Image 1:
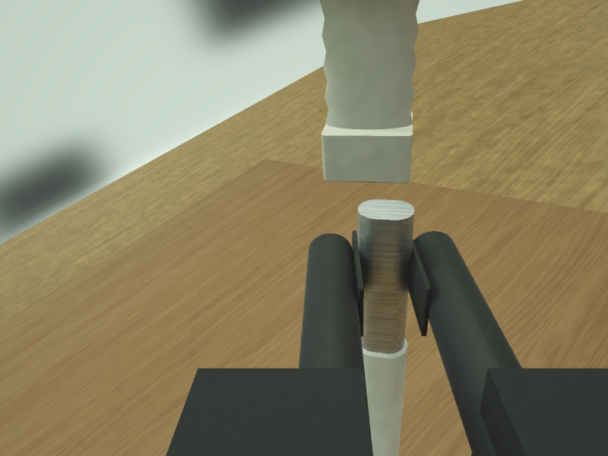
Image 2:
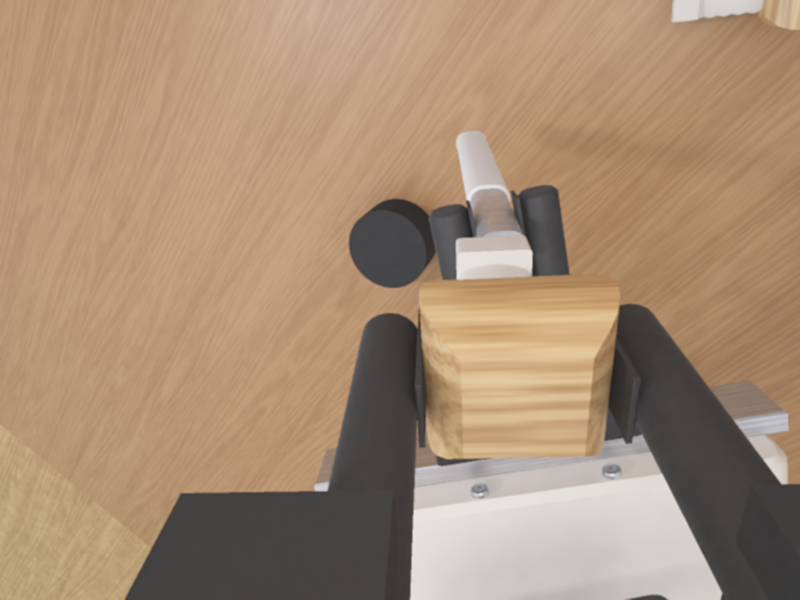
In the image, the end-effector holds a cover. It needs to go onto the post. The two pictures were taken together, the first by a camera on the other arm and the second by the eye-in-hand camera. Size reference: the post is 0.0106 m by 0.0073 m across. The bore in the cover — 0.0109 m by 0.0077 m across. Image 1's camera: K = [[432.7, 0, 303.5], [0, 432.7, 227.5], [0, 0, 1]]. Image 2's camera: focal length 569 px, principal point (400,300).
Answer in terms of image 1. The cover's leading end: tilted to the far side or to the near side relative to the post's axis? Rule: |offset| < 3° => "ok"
ok

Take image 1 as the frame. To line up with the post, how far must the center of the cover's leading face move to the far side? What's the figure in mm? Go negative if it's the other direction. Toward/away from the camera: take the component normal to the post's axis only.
-0.1

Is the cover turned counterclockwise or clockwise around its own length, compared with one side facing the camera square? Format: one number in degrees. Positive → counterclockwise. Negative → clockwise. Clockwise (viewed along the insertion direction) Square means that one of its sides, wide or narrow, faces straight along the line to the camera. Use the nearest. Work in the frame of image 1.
-5

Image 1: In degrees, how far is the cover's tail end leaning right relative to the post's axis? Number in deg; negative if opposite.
0

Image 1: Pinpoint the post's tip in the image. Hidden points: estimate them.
(385,209)

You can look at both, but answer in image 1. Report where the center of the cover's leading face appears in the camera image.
(368,168)

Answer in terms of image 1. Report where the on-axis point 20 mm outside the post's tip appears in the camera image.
(389,104)

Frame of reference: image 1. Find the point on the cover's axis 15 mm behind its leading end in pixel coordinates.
(368,83)

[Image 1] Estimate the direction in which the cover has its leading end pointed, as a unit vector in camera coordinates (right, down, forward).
[0.07, 0.83, 0.55]

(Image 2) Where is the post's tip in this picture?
(502,246)

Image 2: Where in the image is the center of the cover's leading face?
(490,261)

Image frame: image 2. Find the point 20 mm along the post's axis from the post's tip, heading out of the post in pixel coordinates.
(513,283)

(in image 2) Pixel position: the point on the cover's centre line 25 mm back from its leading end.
(503,316)

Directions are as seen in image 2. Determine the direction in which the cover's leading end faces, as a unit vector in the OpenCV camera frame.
[0.05, -0.44, 0.90]

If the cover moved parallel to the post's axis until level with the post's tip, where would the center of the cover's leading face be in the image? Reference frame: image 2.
(487,247)

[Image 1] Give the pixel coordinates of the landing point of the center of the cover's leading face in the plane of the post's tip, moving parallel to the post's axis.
(367,208)
